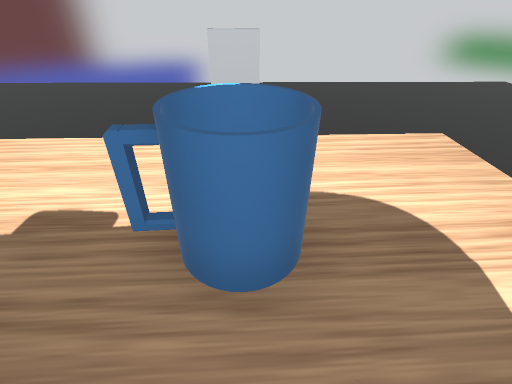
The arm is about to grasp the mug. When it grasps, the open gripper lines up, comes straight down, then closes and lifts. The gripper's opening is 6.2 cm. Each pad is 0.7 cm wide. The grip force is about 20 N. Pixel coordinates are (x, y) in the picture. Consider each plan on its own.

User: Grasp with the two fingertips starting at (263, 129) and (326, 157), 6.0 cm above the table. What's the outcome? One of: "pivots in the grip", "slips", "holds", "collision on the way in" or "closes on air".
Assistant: closes on air

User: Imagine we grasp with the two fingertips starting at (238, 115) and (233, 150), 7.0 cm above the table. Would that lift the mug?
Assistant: Yes.

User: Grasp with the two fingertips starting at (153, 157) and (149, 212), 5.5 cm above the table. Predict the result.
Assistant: It's held firmly, and lifts cleanly.

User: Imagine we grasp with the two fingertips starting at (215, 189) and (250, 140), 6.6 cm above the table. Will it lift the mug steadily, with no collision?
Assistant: No

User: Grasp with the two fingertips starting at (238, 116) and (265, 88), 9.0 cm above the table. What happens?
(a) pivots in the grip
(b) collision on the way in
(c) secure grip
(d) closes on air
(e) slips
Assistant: c

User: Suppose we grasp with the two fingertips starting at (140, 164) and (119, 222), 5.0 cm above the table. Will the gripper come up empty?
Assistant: No

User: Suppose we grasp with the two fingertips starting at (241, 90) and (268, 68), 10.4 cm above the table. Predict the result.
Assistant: The fingers miss it, and close on air.

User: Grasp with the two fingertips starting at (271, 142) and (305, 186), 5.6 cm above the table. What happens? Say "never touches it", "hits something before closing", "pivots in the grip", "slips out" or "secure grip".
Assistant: hits something before closing

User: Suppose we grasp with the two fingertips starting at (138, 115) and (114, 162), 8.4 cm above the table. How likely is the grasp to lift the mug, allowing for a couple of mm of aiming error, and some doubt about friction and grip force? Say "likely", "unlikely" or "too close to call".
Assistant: too close to call
